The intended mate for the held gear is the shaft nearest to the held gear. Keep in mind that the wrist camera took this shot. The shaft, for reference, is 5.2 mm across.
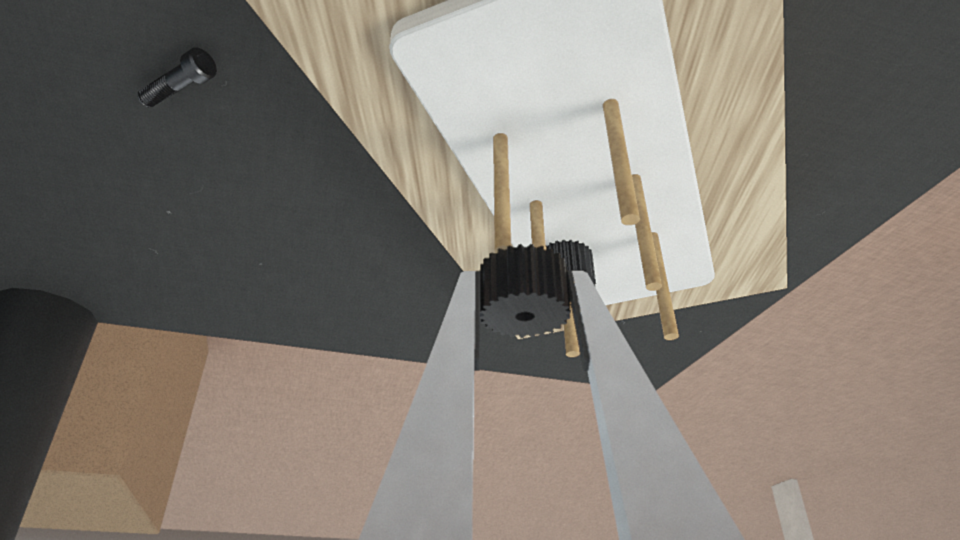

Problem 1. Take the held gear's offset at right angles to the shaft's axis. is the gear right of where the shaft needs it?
yes

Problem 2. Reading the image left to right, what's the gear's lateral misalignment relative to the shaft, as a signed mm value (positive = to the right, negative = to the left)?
+5.5 mm

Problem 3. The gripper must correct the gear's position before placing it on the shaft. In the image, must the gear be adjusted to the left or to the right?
To the left

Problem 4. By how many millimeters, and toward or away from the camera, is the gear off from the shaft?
3.8 mm toward the camera.
